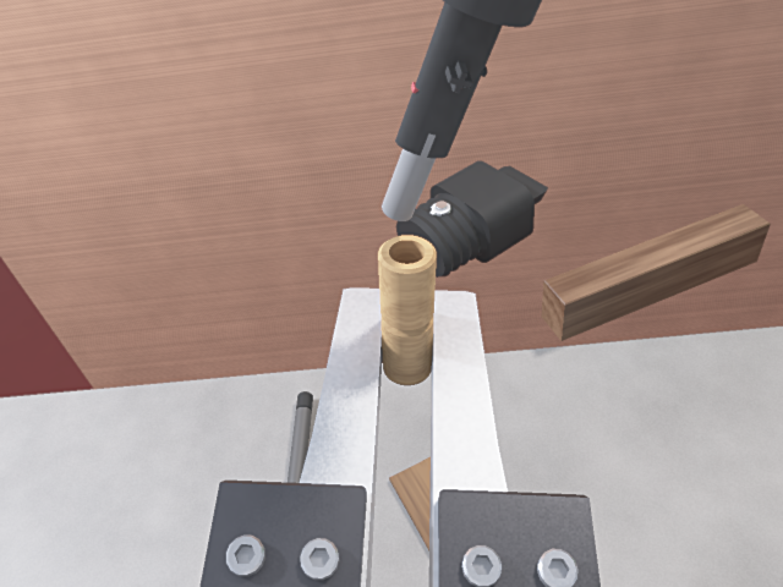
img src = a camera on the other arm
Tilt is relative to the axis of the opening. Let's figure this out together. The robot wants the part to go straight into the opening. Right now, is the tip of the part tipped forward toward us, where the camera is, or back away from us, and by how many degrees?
Forward toward us, 2 degrees.

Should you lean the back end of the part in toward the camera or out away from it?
toward

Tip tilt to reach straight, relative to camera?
2° away from the camera.

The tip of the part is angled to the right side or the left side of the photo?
It is angled to the left side.

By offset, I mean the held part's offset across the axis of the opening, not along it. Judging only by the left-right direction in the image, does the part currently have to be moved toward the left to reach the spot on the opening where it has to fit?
No

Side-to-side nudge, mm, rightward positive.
1 mm

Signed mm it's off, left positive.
1 mm

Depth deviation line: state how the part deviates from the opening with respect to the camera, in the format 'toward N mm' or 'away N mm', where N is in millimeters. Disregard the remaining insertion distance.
away 4 mm

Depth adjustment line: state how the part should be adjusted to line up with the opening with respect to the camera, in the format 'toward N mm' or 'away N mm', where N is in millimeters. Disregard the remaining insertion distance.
toward 4 mm
